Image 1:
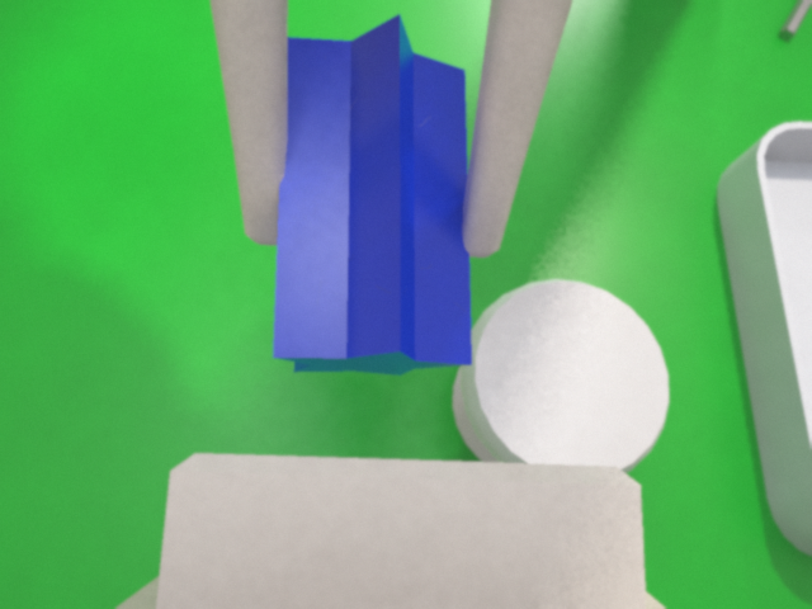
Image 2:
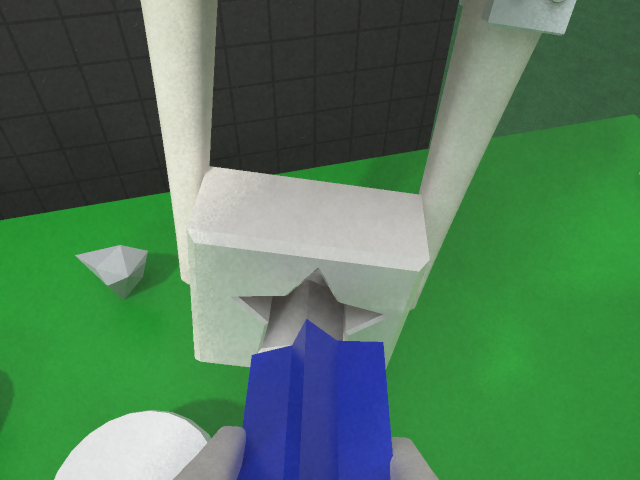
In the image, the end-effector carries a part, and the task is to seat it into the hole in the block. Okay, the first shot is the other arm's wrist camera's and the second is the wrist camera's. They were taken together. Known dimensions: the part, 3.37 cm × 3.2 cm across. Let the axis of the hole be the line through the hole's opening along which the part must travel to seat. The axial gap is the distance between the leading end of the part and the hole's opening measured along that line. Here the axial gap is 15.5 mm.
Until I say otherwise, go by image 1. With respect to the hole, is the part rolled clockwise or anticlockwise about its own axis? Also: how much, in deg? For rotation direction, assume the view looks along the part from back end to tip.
Anticlockwise, 18°
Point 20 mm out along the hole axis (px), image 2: x=302, y=384
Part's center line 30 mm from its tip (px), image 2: x=318, y=478
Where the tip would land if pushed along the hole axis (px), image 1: x=364, y=458
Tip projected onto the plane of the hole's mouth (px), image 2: x=323, y=312
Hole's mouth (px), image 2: x=308, y=322
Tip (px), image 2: x=320, y=360
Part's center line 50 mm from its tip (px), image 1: x=370, y=97
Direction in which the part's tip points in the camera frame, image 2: [0.02, -0.69, 0.72]
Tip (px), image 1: x=368, y=365
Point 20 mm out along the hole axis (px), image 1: x=391, y=345
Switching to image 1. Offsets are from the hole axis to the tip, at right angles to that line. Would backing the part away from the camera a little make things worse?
No
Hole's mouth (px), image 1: x=387, y=459
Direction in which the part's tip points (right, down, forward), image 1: [0.00, 0.98, -0.21]
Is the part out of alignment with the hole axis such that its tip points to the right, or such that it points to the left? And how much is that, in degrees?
Right, 2°
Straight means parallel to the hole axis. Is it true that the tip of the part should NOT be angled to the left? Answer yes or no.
no
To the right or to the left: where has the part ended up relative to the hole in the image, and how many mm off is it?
To the left, 3.9 mm
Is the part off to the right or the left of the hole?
It's off to the left.
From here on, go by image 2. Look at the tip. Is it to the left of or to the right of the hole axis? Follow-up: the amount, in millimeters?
Right, 4.1 mm
